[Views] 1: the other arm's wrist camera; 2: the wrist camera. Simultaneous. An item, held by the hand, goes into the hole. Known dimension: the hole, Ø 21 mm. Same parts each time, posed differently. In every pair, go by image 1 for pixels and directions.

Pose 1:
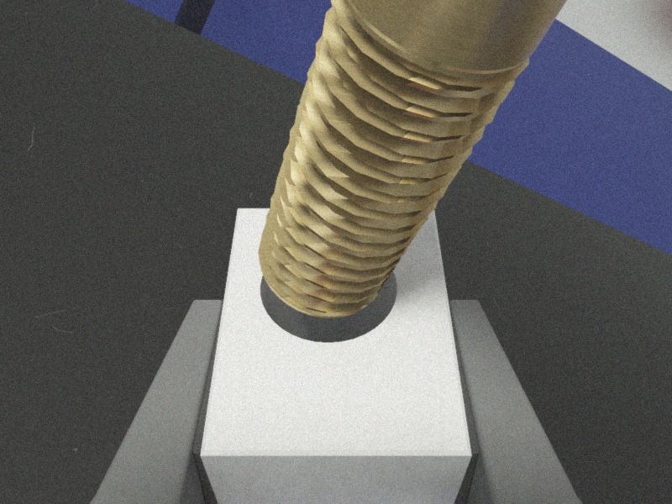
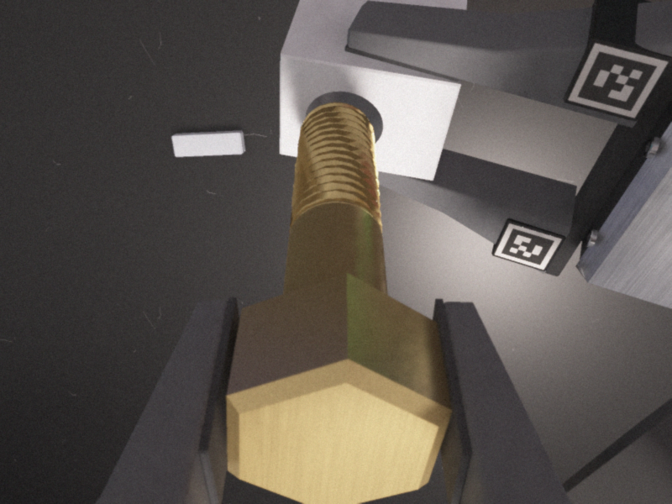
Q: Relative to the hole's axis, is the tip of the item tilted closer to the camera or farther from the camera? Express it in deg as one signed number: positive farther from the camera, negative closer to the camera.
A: 8
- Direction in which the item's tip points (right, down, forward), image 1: [-0.26, 0.54, 0.80]
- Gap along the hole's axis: 3.7 mm

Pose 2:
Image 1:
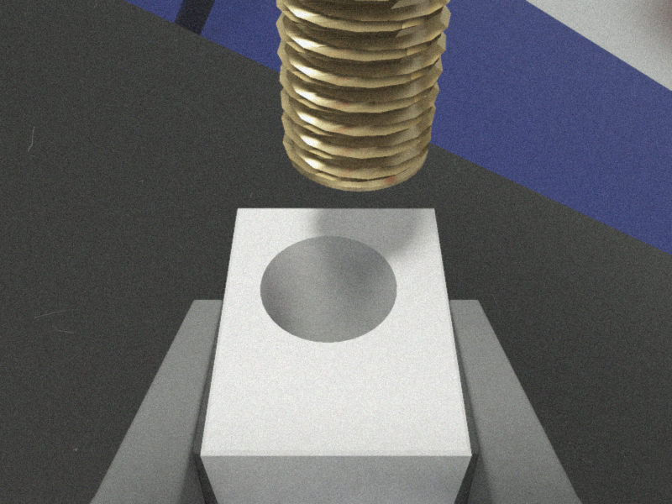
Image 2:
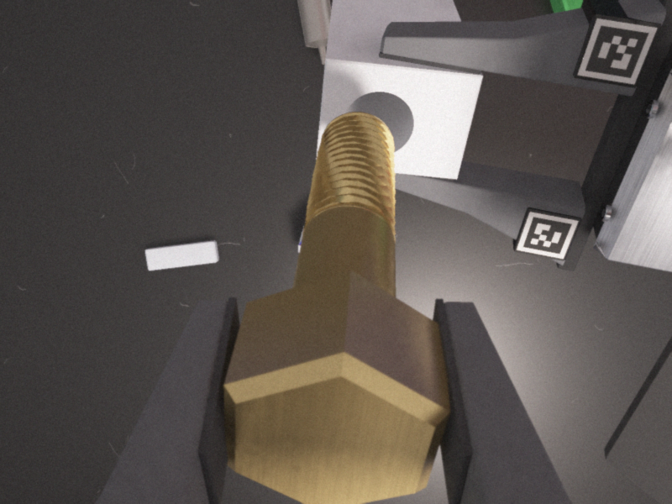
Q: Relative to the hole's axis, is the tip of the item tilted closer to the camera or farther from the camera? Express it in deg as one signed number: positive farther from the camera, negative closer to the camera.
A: -2
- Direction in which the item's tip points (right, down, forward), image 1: [-0.02, 0.70, 0.72]
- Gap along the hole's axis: 21.1 mm

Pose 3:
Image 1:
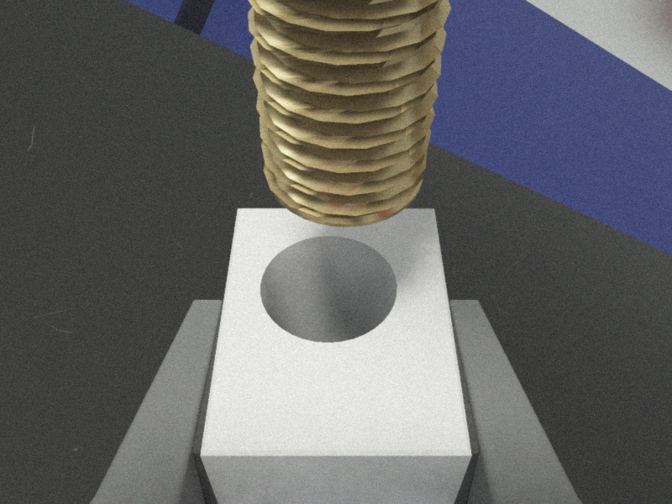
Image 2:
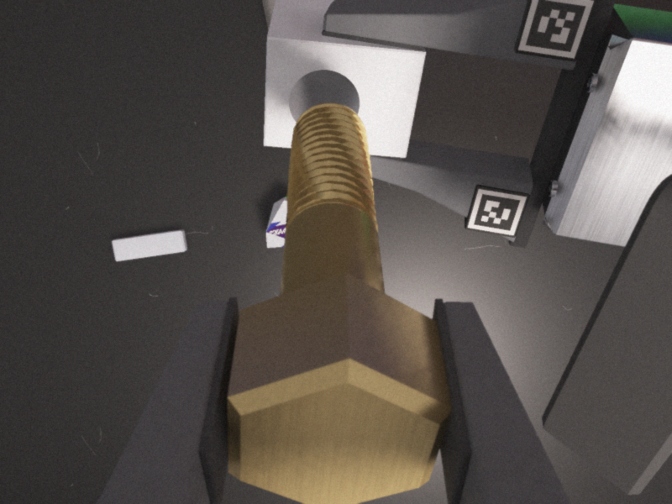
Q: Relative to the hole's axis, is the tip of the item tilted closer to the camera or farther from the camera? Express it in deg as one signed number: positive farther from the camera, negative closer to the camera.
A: 1
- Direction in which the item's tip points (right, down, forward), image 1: [0.00, 0.66, 0.75]
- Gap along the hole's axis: 23.6 mm

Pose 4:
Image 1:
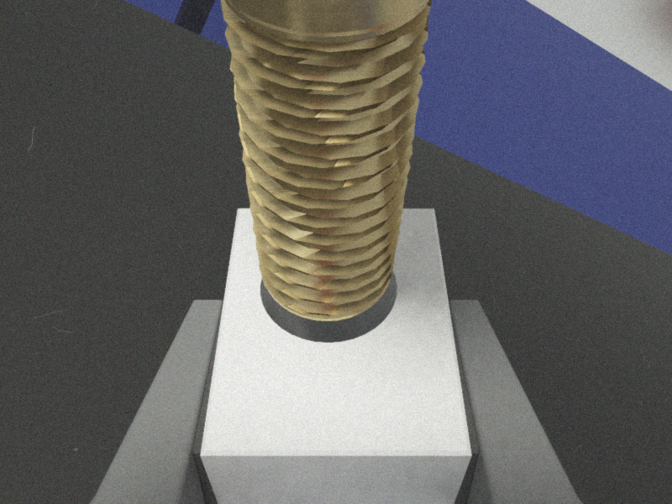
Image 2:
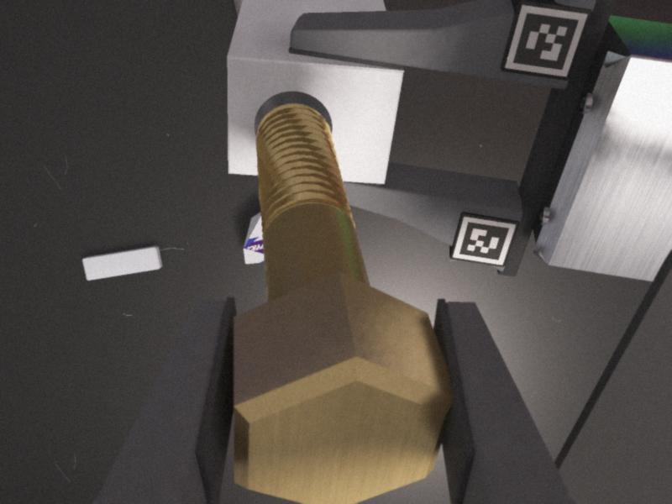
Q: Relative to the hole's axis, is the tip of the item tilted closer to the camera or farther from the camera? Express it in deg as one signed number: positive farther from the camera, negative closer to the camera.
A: 6
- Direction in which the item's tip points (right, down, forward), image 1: [-0.01, 0.60, 0.80]
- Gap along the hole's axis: 4.4 mm

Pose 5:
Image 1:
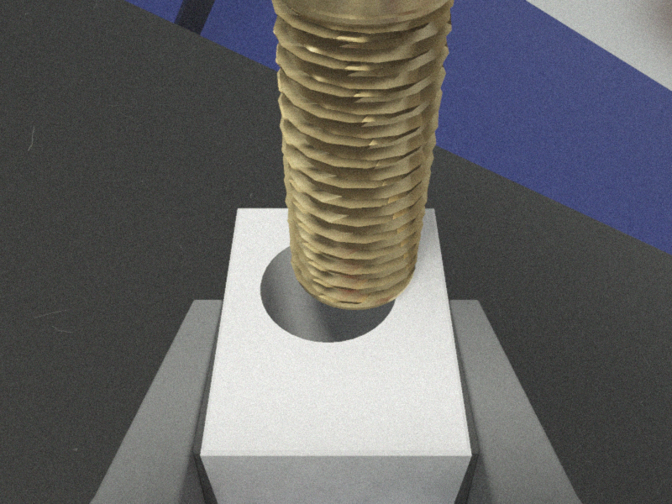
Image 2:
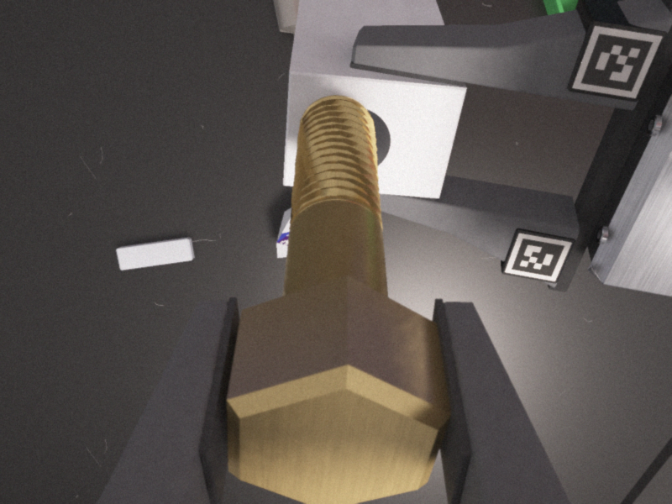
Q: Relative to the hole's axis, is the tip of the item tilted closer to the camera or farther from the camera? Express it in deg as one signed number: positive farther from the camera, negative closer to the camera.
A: 0
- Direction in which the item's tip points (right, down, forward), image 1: [0.00, 0.67, 0.74]
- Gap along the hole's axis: 0.1 mm
